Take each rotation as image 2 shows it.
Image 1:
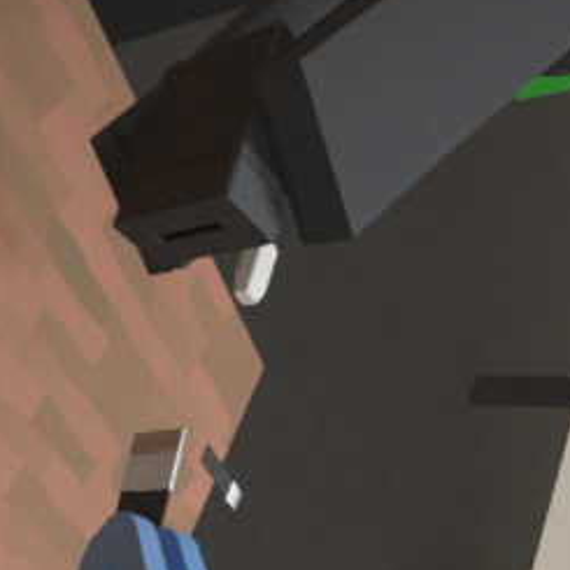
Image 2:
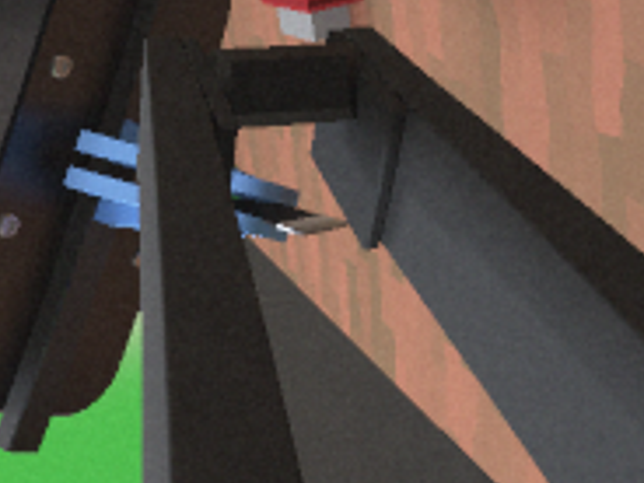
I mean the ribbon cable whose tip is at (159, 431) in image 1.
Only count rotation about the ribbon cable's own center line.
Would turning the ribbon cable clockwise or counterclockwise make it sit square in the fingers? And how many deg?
Clockwise, 24°
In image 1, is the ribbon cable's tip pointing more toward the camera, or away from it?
Away
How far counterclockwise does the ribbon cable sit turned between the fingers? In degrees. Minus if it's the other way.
24
